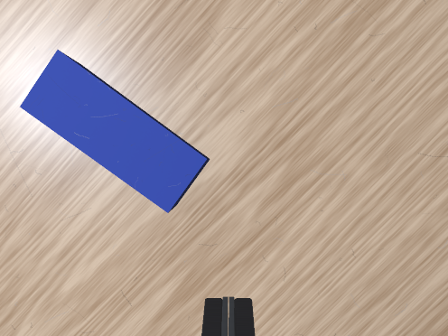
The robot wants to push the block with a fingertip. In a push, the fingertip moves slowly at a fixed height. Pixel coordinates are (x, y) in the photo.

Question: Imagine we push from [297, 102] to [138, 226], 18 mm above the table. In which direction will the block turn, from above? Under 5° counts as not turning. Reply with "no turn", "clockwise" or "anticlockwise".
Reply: clockwise
